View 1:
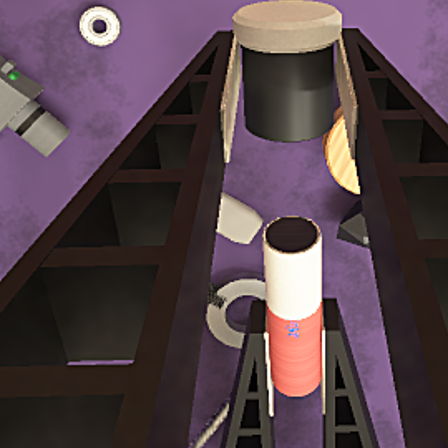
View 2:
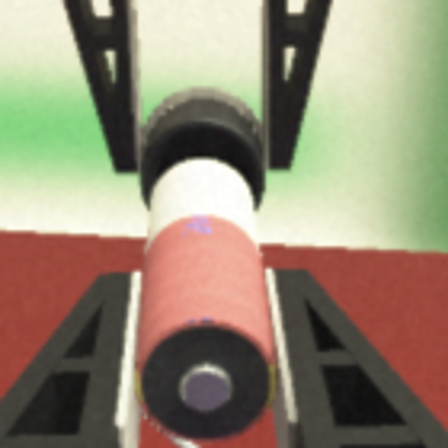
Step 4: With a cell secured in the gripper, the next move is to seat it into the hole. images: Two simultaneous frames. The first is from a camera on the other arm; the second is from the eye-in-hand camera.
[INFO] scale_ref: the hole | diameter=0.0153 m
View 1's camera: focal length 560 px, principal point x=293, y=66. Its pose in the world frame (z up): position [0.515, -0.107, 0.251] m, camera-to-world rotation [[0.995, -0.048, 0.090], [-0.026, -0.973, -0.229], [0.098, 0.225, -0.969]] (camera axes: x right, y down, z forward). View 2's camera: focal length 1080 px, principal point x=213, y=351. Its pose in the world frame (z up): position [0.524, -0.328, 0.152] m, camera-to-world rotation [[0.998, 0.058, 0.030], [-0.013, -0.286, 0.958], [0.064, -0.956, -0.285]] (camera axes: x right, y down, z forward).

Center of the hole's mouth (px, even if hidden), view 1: x=289, y=123
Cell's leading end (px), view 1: x=291, y=233
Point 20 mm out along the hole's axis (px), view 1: x=290, y=197
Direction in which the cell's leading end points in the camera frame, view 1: [-0.03, -0.91, -0.41]
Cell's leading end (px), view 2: x=201, y=208
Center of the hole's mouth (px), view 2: x=202, y=182
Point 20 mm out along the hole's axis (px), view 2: x=202, y=213
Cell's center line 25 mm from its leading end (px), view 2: x=203, y=281
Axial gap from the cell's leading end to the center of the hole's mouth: 28.2 mm
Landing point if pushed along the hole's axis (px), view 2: x=202, y=165
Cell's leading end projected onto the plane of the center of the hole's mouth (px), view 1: x=289, y=128
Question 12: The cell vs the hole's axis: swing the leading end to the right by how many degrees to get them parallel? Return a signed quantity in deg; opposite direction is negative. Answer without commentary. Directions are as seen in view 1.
1
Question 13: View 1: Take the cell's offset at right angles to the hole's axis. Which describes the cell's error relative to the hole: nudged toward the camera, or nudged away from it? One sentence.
It's nudged toward the camera.
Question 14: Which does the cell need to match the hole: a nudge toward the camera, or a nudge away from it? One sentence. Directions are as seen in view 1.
It needs a nudge away from the camera.
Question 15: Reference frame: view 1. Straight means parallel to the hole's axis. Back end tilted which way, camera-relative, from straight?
Away from the camera.
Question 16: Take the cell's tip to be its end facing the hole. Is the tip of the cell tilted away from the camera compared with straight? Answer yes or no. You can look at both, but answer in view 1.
no
